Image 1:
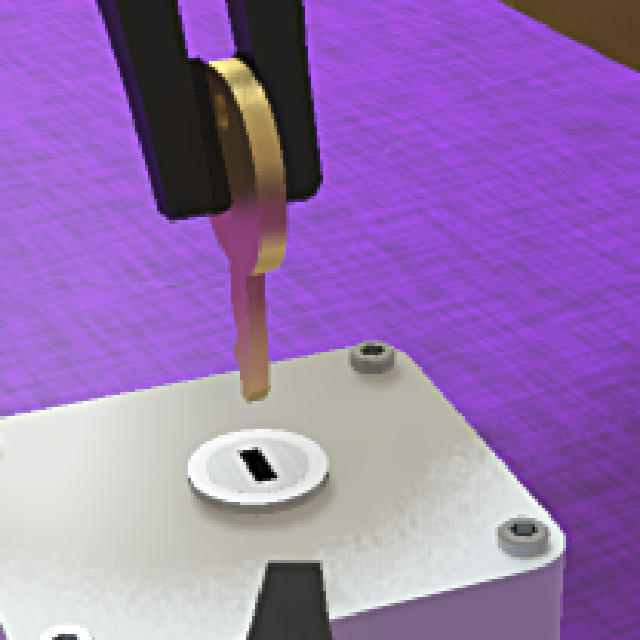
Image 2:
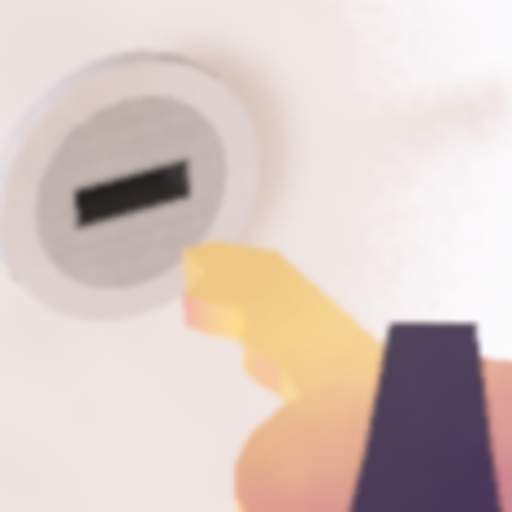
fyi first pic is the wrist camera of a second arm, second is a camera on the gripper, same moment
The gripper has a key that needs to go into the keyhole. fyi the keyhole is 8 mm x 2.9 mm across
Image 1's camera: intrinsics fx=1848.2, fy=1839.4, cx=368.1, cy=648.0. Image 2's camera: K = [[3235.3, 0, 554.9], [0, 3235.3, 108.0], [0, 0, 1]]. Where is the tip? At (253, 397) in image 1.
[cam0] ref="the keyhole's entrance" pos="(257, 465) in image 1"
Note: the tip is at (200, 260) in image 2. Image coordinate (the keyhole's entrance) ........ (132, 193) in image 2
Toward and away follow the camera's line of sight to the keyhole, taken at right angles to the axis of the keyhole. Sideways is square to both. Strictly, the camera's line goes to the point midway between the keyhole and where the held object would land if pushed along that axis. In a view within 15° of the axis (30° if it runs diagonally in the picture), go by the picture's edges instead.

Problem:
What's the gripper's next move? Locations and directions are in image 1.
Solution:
It's lined up and straight, so slide it straight in.
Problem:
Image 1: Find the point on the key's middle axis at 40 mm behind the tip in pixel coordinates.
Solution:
(234, 85)
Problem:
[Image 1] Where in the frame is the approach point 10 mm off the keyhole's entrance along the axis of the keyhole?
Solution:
(253, 397)
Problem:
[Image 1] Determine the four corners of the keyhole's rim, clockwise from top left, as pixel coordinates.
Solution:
(237, 452), (258, 447), (279, 478), (257, 483)
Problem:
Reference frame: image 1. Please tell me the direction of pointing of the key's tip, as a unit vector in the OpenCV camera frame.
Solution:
[0.01, 0.79, 0.62]
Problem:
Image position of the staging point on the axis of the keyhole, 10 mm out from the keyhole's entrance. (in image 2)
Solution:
(205, 260)
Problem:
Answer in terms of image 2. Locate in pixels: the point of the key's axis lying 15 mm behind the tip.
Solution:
(321, 372)
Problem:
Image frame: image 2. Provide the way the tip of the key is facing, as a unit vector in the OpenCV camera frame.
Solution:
[-0.54, -0.39, 0.74]
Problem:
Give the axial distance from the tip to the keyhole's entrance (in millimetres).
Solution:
9.9 mm
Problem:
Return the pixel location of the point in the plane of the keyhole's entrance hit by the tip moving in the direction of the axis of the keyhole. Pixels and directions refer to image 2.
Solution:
(128, 194)
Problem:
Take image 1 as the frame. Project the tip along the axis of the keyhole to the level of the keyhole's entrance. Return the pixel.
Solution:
(257, 464)
